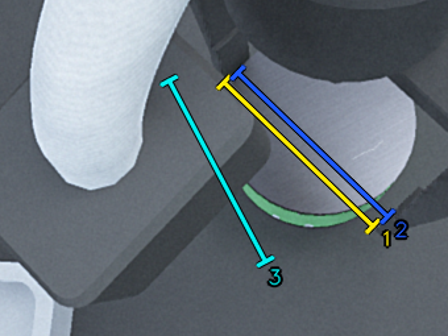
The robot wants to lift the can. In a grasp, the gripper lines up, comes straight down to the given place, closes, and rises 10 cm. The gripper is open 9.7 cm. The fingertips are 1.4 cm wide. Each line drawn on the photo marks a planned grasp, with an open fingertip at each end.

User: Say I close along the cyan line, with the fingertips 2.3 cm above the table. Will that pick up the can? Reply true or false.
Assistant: false
